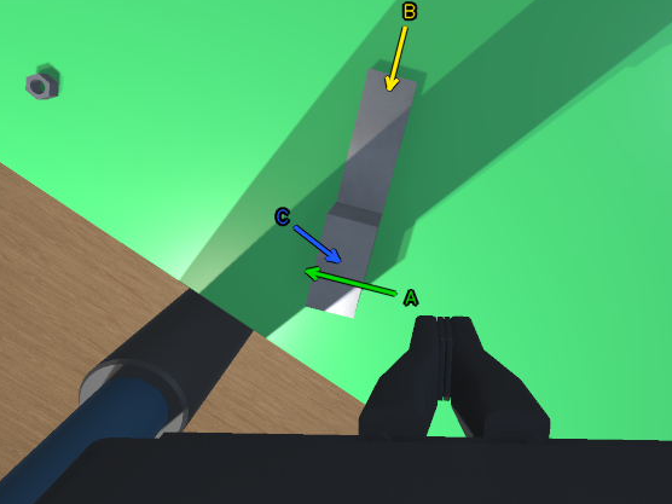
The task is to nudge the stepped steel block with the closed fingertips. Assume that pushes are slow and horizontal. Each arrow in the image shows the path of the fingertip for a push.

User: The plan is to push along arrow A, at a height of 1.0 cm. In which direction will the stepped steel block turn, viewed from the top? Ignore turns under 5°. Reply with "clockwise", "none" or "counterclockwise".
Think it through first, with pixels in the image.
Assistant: The push goes from [394, 293] to [307, 271].
In the image, it goes mostly left.
The center of mass is at [353, 227].
The push's line passes below the center of mass.
Pushing left, below the center of mass, turns it clockwise.
Answer: clockwise
